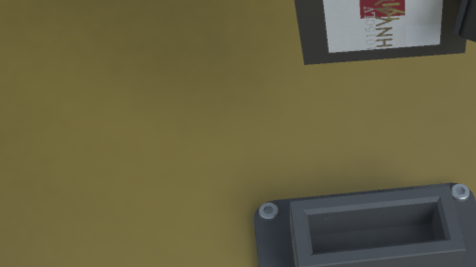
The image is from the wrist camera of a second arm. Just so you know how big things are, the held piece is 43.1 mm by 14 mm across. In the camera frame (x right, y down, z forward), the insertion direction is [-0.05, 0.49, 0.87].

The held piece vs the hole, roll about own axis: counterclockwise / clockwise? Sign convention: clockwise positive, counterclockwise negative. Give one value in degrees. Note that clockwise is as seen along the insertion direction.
5.5

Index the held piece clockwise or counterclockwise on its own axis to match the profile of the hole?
counterclockwise

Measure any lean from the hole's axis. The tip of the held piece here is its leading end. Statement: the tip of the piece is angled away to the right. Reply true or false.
true

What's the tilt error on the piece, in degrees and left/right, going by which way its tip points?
5.5° right

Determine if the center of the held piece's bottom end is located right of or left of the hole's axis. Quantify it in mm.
left, 5.1 mm

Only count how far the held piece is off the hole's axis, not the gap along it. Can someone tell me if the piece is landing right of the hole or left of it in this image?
It's landing left of it.

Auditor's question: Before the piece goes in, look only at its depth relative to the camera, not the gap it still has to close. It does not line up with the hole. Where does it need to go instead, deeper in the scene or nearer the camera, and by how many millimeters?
Nearer the camera, 21.6 mm

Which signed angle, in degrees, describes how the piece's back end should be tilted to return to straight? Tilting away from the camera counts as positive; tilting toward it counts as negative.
+2.1°

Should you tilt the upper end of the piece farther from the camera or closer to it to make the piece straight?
farther

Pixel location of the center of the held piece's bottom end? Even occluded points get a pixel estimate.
[382, 41]

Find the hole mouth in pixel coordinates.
[376, 224]

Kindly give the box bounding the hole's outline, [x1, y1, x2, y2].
[307, 199, 446, 251]

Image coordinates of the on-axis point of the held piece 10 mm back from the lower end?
[382, 14]

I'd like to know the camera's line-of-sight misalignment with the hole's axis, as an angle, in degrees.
31.4°

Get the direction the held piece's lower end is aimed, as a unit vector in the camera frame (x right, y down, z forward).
[0.05, 0.47, 0.88]

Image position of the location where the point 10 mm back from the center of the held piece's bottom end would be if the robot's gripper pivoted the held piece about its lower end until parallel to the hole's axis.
[385, 14]

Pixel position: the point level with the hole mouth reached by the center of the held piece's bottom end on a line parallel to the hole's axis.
[368, 169]

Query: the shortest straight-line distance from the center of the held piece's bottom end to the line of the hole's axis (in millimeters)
22.2 mm
